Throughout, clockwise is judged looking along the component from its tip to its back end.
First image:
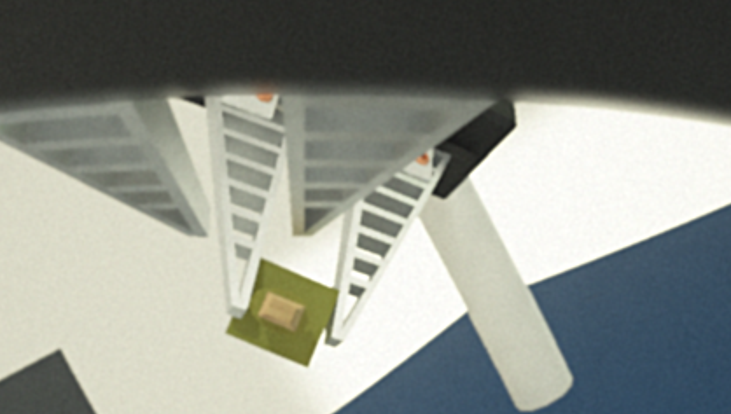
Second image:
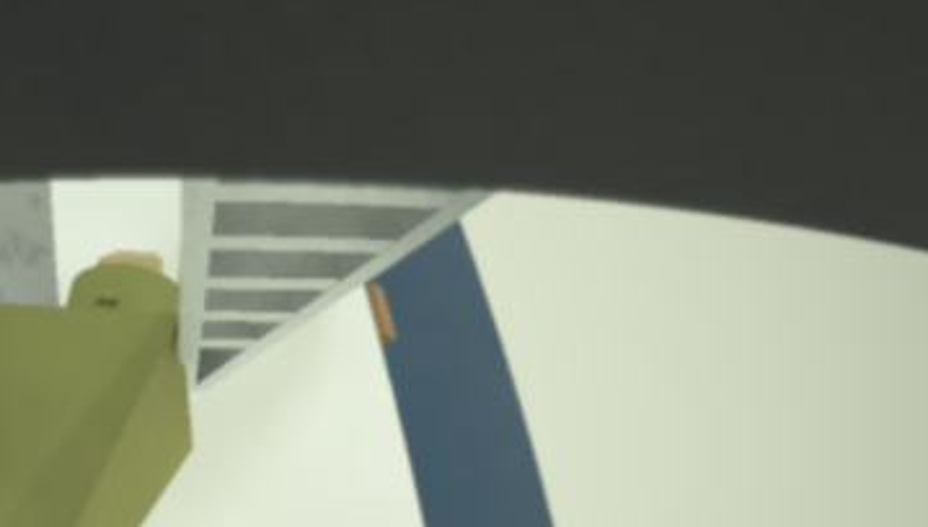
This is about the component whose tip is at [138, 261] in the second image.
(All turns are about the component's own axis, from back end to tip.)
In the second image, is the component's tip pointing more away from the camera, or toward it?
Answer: away
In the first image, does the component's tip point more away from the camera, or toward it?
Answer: toward
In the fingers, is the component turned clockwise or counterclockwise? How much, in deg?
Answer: clockwise, 5°
